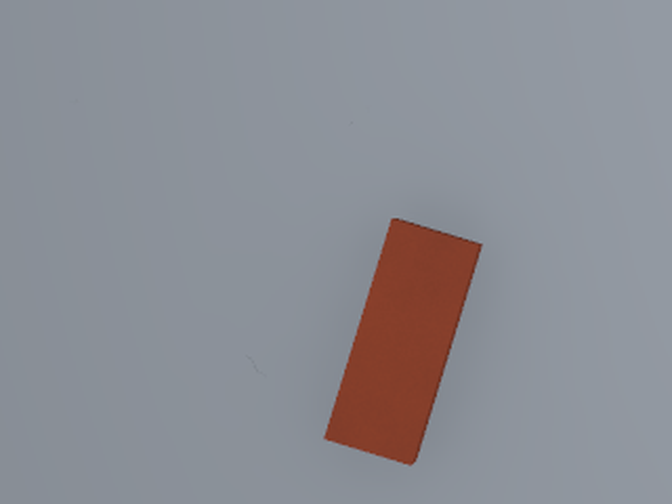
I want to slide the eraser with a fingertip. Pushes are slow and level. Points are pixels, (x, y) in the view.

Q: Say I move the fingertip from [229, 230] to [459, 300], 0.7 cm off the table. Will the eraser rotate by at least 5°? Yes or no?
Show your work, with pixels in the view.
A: In the view, it goes mostly right.
The center of mass is at [404, 340].
The push's line passes above the center of mass.
Pushing right, above the center of mass, turns it clockwise.
Answer: Yes
